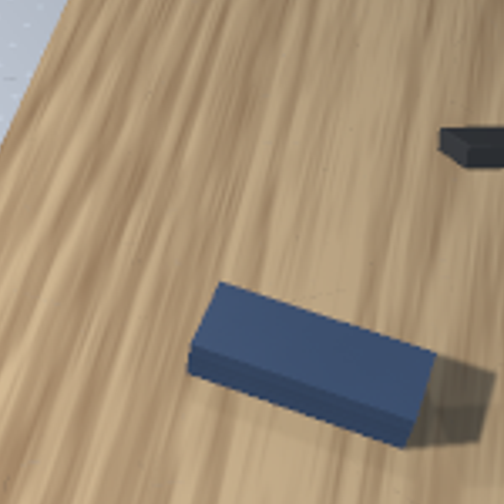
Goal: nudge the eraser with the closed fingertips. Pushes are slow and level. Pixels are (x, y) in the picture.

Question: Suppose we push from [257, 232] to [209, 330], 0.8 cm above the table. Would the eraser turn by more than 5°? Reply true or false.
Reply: true
